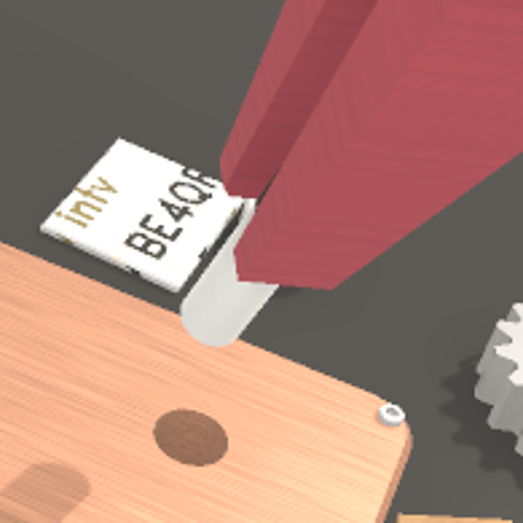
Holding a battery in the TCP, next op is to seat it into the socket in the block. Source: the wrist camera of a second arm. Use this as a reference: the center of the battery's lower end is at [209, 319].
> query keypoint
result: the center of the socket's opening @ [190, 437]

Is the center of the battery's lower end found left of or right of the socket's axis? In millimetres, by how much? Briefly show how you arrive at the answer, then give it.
Tip at [209, 319], socket at [190, 437]
Gap along the axis ≈ 28.6 mm
Pushed straight in, it lands at [173, 437]
Its miss has a component of 16.2 px left
Scale that way ≈ 5.79 px/mm
Offset = 16.2 / 5.79 = 2.8 mm
=> Left, 2.8 mm
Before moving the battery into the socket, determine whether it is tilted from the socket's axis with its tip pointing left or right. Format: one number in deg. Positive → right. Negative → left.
-12
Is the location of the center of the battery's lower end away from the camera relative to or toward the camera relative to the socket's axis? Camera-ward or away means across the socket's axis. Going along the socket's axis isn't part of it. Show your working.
Tip at [209, 319], socket at [190, 437]
Gap along the axis ≈ 28.6 mm
Pushed straight in, it lands at [173, 437]
Its miss has a component of 5.2 px toward the camera
Scale that way ≈ 4.09 px/mm
Offset = 5.2 / 4.09 = 1.3 mm
=> Toward
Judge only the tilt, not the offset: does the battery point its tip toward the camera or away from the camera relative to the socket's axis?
Away
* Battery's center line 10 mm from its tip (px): [233, 288]
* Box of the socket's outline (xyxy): [153, 409, 228, 466]
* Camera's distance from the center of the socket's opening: 29.6 cm
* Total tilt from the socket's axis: 18°
